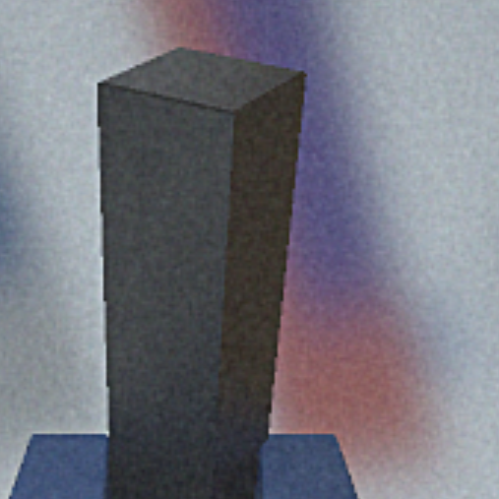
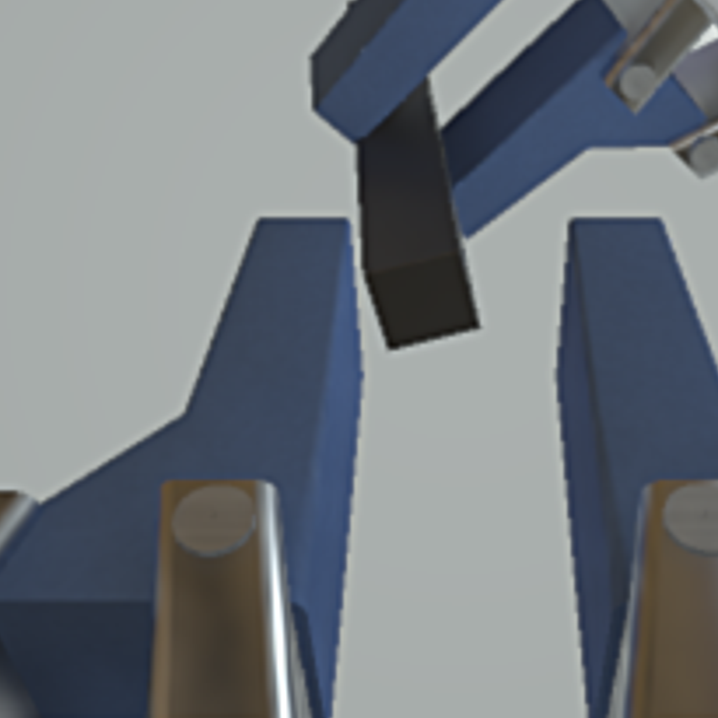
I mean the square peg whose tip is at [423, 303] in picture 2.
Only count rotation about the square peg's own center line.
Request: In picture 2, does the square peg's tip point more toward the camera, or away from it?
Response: Toward
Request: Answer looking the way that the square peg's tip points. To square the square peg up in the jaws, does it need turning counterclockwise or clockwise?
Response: Clockwise
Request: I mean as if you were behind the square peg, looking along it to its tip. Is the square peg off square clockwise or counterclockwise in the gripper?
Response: Counterclockwise
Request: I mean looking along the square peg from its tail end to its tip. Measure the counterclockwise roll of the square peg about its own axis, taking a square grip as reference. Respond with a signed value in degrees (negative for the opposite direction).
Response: 31
